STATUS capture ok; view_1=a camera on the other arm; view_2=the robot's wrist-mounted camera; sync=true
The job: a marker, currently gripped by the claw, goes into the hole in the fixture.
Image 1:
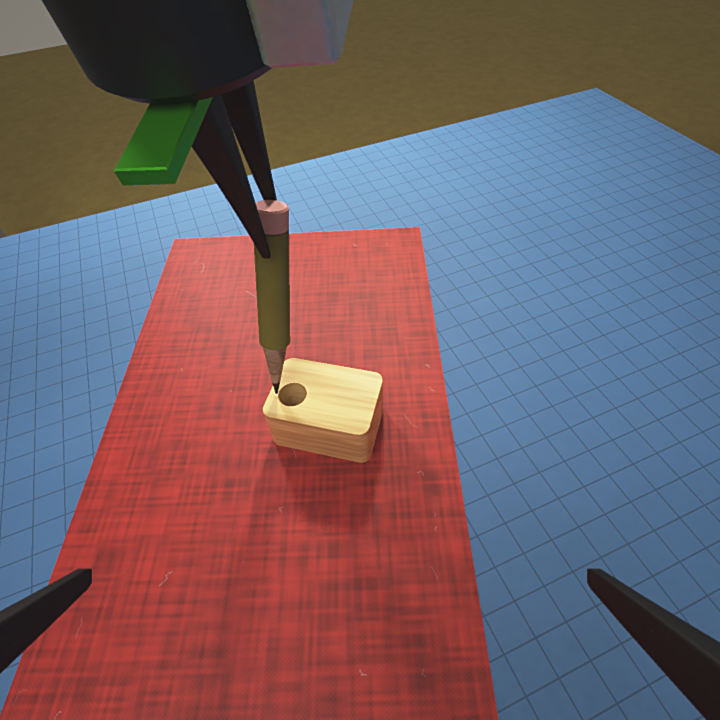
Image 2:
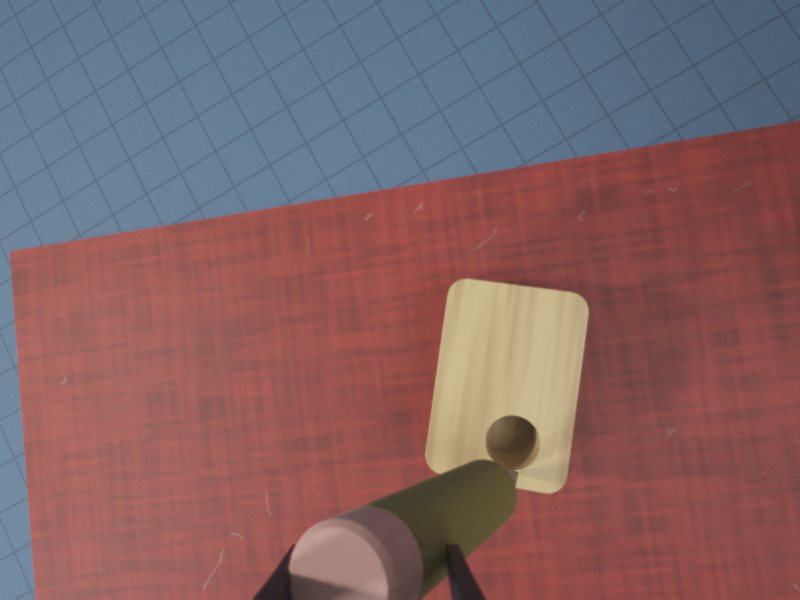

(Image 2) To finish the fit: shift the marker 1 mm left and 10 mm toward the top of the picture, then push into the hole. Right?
No. Swing the marker's rear end 15 degrees right and 5 degrees toward the bottom of the picture, pivoting on its leading end. Then make that move, and push it straight in.
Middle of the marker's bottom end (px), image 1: [276, 393]
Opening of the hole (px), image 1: [292, 394]
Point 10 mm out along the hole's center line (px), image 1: [290, 385]
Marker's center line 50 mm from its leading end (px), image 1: [274, 327]
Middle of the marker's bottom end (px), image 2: [515, 473]
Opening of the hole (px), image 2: [512, 442]
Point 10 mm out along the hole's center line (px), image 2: [514, 448]
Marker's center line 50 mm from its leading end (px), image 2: [474, 499]
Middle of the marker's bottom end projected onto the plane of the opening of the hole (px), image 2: [515, 472]
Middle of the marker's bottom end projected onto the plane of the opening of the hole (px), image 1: [276, 394]
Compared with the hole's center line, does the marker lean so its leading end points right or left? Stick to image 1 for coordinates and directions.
Left
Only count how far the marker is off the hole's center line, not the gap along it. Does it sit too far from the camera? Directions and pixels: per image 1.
Yes.
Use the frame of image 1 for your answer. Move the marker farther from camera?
No
